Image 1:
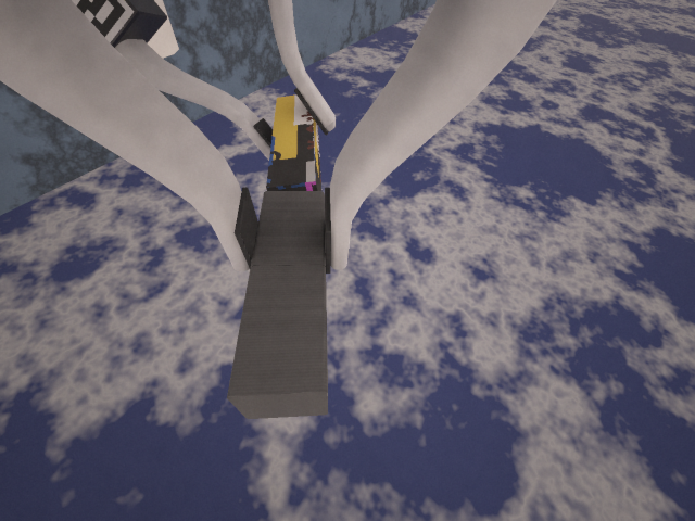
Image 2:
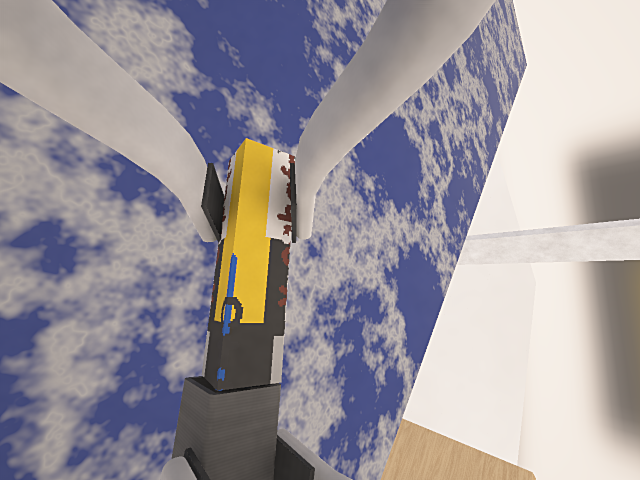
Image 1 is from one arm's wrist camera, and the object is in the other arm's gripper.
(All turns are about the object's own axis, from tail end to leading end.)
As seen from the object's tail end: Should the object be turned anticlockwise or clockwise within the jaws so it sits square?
Clockwise
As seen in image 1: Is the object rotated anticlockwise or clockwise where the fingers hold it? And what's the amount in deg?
Clockwise, 28°
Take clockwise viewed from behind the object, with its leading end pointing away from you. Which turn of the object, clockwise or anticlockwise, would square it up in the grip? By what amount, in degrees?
Clockwise, 28°
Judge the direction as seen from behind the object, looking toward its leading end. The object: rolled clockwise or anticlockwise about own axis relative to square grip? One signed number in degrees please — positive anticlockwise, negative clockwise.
+28
